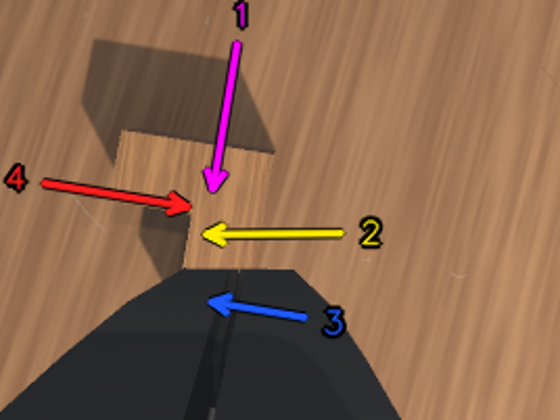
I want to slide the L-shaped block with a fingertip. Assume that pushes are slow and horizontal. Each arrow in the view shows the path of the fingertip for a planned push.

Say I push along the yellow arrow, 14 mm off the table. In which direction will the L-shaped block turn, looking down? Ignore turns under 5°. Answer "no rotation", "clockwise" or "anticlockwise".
clockwise
